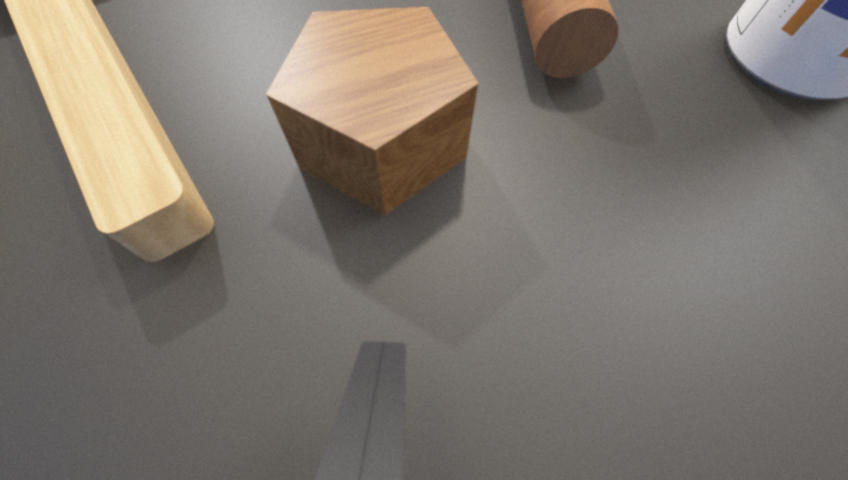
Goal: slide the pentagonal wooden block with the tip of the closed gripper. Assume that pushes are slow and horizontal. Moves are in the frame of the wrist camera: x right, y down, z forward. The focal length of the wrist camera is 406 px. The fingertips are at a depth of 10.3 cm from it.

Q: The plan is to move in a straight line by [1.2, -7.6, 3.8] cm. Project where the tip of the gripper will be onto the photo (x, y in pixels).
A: [431, 106]

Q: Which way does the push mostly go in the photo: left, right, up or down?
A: up

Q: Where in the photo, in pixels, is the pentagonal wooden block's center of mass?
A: [378, 107]

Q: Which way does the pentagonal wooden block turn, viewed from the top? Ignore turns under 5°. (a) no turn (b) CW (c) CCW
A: c

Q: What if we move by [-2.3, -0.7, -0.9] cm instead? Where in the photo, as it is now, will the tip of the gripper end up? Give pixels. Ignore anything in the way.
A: [282, 334]
